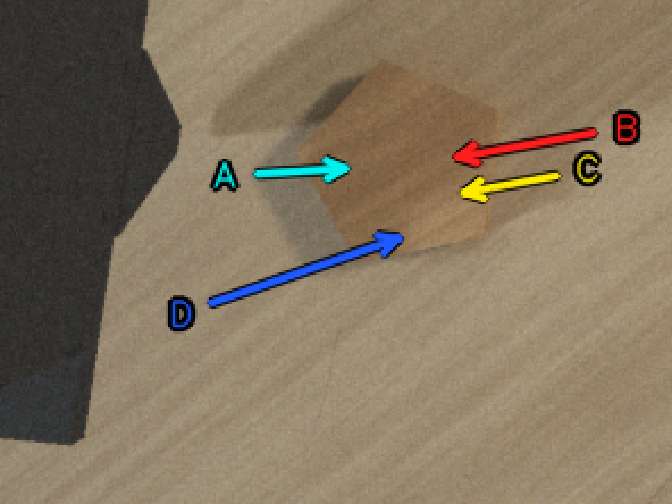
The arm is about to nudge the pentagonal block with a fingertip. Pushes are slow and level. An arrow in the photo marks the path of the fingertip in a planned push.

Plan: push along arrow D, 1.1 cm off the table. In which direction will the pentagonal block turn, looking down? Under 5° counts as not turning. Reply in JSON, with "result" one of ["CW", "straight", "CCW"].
{"result": "CCW"}
